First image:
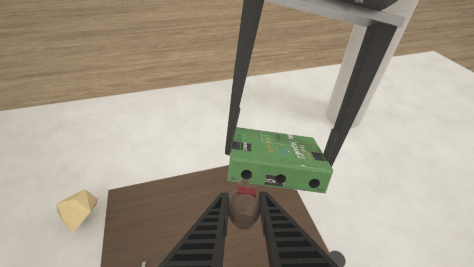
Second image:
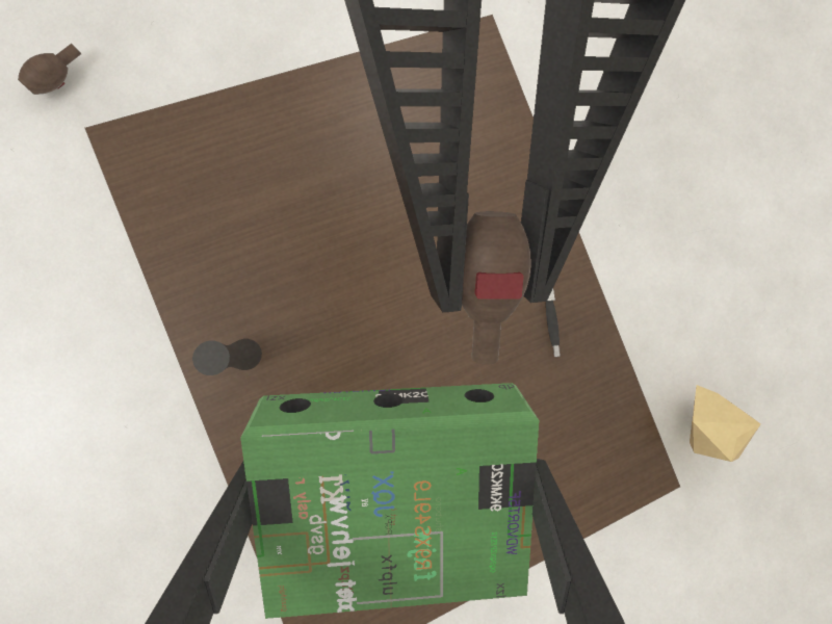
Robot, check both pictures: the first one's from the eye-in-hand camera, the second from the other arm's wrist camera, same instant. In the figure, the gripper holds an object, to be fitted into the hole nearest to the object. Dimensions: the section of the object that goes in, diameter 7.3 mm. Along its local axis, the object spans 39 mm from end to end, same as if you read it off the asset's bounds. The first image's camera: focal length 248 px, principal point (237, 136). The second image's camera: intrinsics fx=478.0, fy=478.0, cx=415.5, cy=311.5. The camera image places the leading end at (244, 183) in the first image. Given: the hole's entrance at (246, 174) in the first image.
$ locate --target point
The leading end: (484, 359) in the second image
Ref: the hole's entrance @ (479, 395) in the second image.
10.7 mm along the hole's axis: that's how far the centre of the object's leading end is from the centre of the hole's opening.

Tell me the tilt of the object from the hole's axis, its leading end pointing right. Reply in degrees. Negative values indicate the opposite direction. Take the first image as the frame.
1.1
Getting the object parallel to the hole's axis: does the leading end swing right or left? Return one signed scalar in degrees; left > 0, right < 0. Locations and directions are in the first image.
1.1
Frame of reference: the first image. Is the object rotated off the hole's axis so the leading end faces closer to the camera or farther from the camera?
farther
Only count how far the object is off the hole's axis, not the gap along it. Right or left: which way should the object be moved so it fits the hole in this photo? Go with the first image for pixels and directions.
right
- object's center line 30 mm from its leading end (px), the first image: (243, 211)
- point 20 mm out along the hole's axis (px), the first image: (246, 191)
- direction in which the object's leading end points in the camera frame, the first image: [0.04, -0.36, 0.93]
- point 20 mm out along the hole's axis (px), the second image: (481, 327)
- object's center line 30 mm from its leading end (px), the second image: (492, 249)
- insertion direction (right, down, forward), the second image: [0.01, 0.96, 0.29]
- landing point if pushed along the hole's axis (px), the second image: (483, 395)
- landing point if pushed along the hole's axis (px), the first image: (244, 174)
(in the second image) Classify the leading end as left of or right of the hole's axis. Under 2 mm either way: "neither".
neither
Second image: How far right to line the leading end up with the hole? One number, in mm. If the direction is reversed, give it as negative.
-1
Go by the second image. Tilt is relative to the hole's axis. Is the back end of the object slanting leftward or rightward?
It slants rightward.
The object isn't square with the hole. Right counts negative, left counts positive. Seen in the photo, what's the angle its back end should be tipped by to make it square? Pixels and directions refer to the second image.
2.1°
